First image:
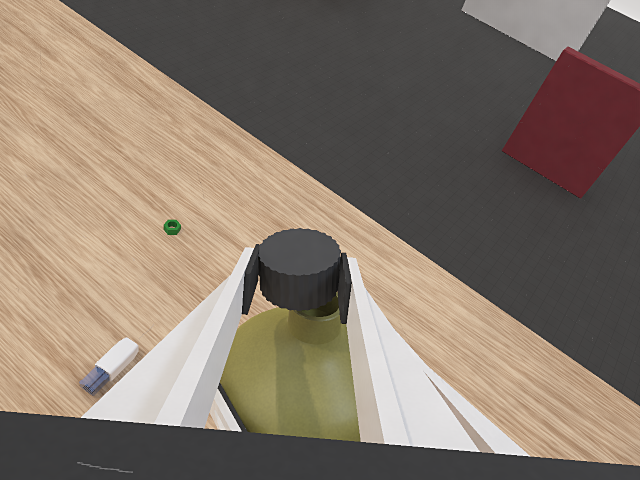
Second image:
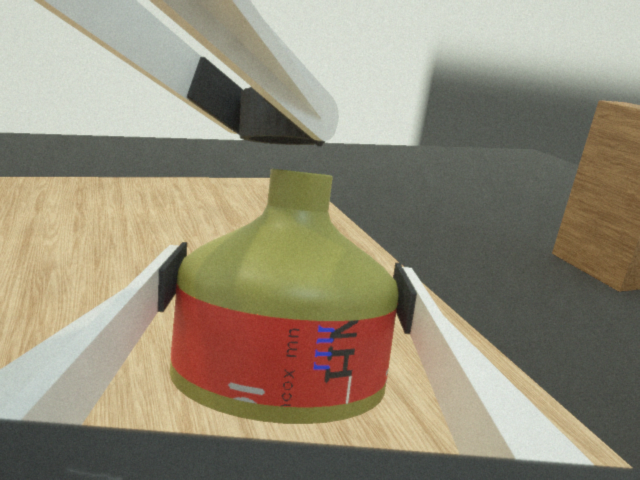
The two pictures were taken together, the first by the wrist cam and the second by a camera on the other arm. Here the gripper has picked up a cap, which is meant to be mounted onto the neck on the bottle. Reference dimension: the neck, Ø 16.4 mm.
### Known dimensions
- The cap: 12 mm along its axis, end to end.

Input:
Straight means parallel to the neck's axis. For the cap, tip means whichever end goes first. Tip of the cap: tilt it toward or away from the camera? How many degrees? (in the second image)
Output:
Away, 3.0°
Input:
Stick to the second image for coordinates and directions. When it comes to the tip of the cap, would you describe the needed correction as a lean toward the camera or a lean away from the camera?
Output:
Away
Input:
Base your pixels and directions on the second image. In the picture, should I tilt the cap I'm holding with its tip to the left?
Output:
Yes
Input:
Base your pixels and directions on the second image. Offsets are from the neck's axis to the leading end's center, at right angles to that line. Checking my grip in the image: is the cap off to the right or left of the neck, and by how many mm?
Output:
Left, 6.0 mm
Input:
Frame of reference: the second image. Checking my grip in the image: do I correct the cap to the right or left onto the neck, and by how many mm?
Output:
Right, 6.0 mm
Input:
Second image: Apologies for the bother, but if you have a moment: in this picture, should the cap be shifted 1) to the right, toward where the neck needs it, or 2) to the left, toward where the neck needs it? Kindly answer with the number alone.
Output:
1
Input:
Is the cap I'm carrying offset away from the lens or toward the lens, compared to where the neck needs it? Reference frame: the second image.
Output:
It's offset away from the lens.
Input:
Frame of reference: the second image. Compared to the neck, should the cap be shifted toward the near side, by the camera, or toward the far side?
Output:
Toward the near side, 1.6 mm.
